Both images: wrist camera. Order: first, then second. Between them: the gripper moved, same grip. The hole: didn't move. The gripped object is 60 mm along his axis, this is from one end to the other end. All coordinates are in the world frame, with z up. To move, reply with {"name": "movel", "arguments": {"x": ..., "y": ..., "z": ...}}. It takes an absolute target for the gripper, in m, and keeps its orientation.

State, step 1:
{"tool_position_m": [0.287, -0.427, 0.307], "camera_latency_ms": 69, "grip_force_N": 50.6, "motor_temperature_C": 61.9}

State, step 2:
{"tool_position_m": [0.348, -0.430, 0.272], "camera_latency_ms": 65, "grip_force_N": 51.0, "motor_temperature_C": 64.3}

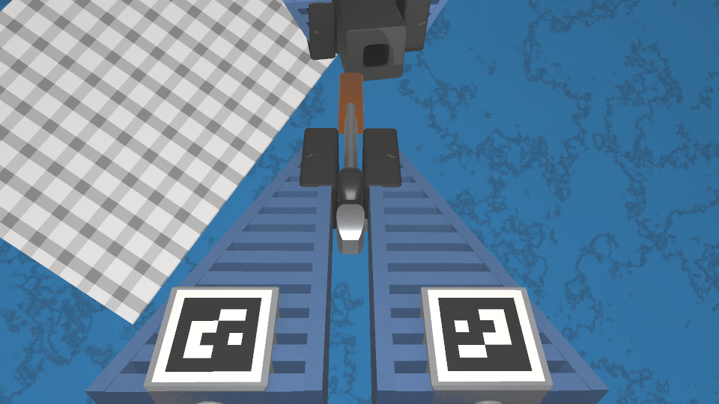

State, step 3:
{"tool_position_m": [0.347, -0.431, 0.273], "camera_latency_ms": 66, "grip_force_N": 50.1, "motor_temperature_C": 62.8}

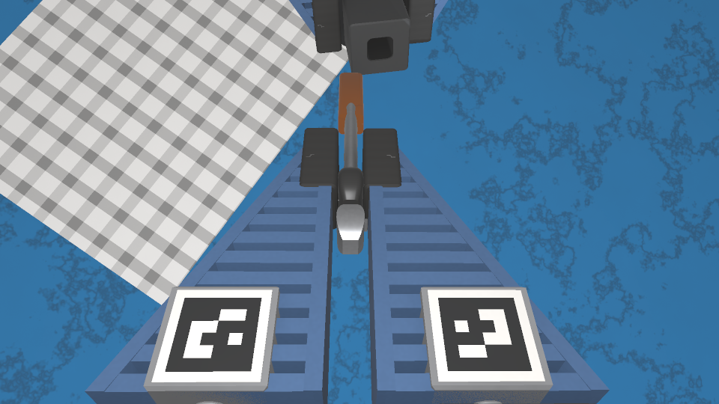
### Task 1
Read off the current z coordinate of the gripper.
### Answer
0.273 m
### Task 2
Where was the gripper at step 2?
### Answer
[0.348, -0.430, 0.272]
